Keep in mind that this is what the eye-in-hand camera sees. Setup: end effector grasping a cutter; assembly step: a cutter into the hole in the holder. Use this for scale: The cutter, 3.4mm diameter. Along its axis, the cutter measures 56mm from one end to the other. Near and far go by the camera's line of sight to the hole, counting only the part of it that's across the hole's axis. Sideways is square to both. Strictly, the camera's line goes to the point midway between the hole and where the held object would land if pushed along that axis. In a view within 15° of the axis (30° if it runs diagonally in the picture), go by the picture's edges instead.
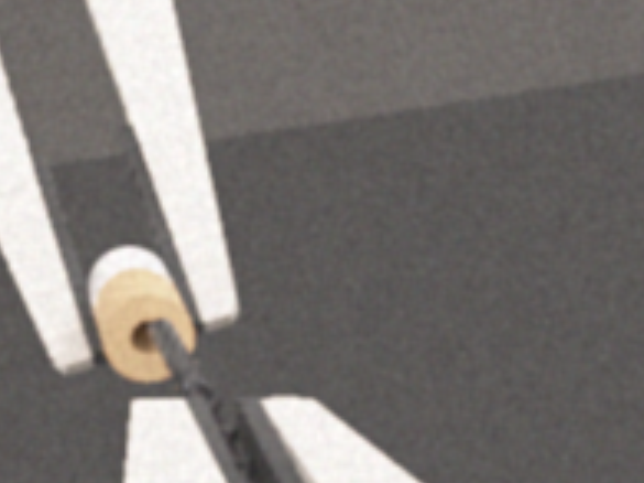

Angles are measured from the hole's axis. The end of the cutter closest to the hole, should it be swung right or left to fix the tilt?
It should be swung right.
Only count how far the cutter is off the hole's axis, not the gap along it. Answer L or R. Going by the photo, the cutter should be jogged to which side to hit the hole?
L
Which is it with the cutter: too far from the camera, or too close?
Too close to the camera, 3.1 mm.
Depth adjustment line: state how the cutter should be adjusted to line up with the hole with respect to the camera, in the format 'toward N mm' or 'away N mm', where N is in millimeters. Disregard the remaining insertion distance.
away 3.1 mm
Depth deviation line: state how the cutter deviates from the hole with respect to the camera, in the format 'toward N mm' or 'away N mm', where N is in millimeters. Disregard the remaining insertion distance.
toward 3.1 mm
